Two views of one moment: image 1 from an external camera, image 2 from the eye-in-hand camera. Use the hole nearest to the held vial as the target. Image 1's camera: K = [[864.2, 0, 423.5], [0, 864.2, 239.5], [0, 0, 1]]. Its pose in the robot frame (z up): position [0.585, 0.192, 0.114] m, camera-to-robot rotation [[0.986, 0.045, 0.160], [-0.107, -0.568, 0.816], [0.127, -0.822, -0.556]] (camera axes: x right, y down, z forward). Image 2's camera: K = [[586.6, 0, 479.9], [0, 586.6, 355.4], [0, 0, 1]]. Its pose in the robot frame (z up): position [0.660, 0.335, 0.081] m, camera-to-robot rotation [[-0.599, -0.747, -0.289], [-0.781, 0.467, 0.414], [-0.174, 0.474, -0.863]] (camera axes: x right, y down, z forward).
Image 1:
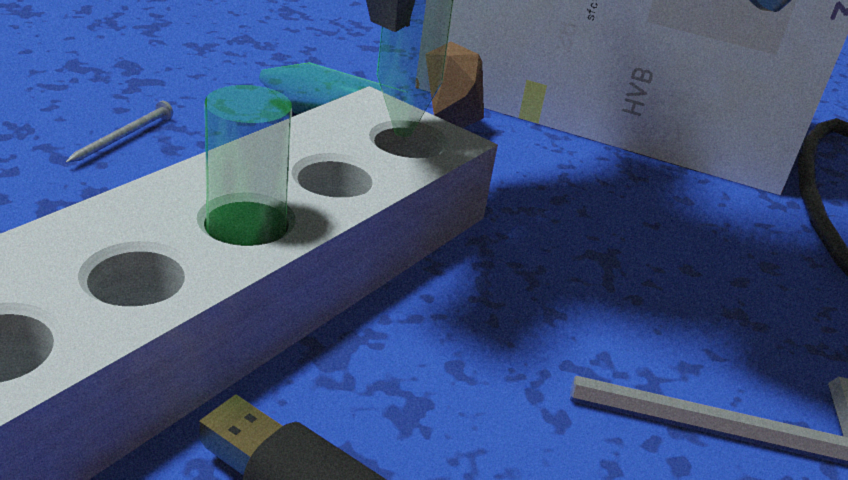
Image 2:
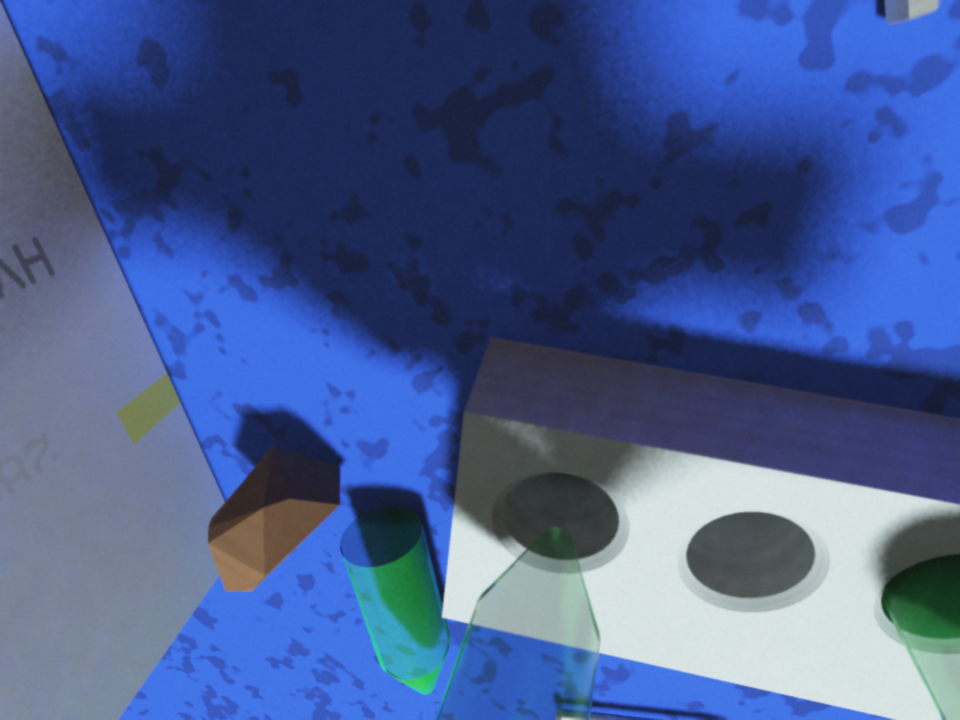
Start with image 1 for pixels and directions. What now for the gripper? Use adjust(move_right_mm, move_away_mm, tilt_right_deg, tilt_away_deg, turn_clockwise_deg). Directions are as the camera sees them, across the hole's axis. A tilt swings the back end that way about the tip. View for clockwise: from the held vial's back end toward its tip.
adjust(1.5, -0.9, 1, -8, 0)

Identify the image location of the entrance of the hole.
(408, 138)

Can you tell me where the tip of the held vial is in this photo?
(402, 134)

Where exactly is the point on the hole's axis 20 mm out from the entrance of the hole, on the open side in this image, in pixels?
(419, 58)

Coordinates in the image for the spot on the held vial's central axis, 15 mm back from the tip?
(410, 71)

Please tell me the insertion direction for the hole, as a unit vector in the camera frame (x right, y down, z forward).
[-0.13, 0.82, 0.56]

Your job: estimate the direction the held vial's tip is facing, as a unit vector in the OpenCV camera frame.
[-0.12, 0.90, 0.43]

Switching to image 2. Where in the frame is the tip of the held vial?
(558, 536)

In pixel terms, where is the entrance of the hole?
(559, 525)

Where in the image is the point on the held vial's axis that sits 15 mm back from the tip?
(533, 636)

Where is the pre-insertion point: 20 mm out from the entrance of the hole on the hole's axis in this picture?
(548, 660)

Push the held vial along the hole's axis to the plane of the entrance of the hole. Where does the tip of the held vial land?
(558, 534)

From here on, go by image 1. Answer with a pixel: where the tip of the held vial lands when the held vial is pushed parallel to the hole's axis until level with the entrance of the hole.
(402, 136)

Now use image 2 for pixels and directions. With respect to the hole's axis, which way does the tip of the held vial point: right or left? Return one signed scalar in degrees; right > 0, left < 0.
7

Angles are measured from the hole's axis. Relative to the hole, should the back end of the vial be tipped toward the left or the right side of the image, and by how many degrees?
Toward the right side, 7 degrees

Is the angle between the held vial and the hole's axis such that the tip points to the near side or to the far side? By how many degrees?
5° to the near side
